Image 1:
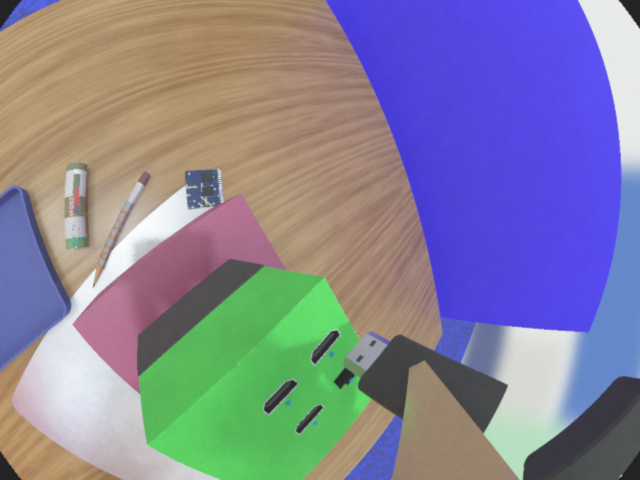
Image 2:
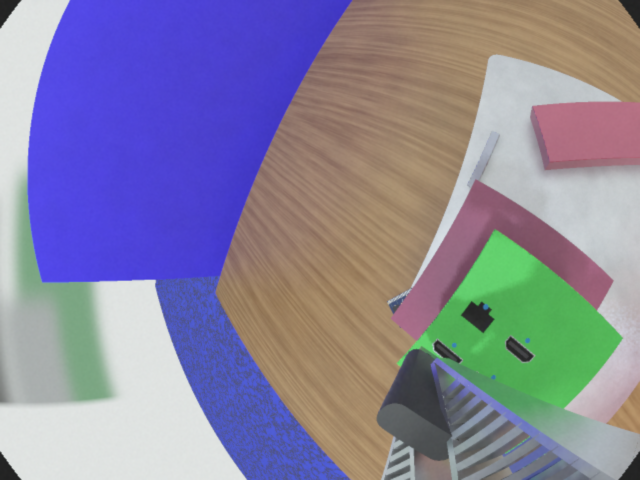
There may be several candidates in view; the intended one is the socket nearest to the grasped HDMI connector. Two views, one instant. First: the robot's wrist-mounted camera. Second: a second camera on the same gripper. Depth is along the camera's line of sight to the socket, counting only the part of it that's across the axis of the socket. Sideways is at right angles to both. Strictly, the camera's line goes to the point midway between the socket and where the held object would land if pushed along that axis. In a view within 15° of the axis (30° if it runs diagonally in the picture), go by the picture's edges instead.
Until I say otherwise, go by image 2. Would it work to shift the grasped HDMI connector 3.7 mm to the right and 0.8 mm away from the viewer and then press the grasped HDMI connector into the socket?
Not yet. Swing the grasped HDMI connector's rear end 9° to the left and 9° away from the viewer, pivoting on its tip. Twist it 3° clockwise, as seen from its rear end. Then make that move, and guide it straight in.
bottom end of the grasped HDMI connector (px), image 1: (357, 347)
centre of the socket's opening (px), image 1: (324, 345)
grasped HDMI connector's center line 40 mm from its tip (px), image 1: (473, 412)
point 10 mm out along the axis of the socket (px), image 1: (346, 355)
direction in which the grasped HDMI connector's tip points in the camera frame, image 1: [-0.64, -0.22, 0.73]
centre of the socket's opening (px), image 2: (446, 353)
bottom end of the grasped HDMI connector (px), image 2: (432, 360)
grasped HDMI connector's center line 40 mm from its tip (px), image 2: (422, 421)
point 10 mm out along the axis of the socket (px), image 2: (440, 364)
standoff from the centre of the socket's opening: 11.7 mm
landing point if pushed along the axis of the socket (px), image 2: (439, 348)
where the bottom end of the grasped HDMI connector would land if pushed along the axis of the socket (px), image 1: (331, 337)
